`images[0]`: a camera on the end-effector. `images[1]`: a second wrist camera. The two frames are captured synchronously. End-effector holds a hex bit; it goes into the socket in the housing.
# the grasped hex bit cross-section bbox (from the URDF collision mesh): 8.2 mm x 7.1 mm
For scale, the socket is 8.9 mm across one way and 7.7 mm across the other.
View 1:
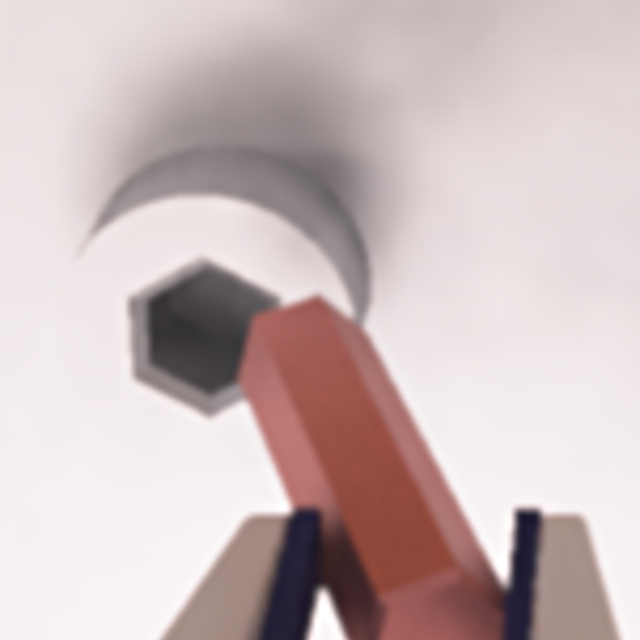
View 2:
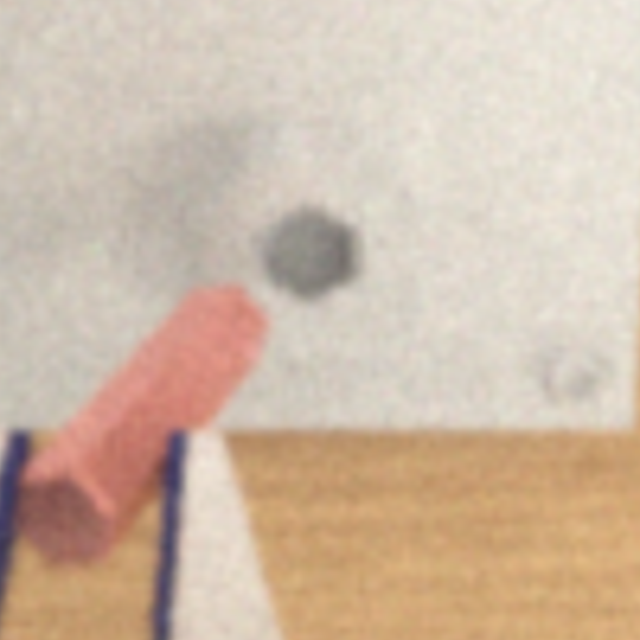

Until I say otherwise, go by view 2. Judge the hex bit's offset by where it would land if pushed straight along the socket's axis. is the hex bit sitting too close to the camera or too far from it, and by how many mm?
too far from the camera, 2 mm

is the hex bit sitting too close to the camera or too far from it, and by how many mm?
too far from the camera, 2 mm

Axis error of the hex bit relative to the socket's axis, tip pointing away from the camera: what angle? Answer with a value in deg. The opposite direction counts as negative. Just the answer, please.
1.2

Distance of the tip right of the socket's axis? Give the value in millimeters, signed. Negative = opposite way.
-7

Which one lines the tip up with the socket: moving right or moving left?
right

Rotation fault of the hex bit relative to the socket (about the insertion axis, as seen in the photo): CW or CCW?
CW
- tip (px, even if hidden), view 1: (302, 353)
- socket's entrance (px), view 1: (206, 338)
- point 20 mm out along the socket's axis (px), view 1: (153, 475)
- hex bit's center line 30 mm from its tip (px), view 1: (411, 585)
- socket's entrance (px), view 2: (309, 261)
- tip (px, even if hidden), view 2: (227, 323)
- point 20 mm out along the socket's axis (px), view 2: (316, 354)
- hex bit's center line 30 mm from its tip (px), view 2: (96, 479)
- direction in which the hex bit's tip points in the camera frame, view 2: [0.29, -0.27, 0.92]
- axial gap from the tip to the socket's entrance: 8 mm
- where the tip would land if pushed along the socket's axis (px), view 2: (228, 286)
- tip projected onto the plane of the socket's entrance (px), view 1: (317, 302)

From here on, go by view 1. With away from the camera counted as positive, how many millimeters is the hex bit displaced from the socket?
-5 mm

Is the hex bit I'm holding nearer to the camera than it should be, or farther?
It's nearer than it should be.

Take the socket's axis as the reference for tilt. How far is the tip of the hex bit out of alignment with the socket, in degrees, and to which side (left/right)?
16.2 degrees, left

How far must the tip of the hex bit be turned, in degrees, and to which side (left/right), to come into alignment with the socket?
16.2 degrees, right
